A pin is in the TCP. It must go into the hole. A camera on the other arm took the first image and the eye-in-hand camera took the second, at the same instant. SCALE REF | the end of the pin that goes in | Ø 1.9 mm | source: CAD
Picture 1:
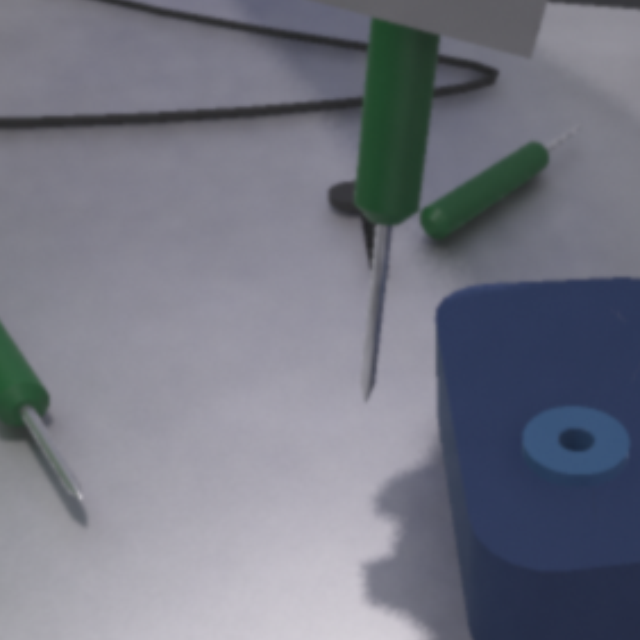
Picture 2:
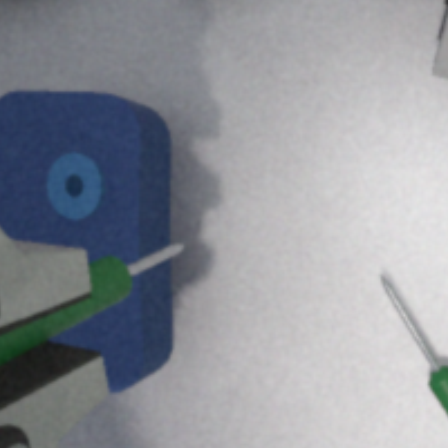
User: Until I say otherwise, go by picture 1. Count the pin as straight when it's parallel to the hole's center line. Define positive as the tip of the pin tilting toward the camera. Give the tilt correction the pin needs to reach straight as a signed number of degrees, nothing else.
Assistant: -11
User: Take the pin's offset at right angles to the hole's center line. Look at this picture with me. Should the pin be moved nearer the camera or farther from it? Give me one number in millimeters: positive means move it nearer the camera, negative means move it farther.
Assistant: +7.4 mm
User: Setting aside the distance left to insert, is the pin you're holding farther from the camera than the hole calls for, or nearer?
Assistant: Farther
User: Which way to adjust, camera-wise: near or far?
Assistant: Near.
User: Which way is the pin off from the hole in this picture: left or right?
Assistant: left
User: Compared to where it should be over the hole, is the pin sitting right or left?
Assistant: left
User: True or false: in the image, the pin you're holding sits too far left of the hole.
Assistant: True
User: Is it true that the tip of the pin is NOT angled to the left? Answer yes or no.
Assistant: no
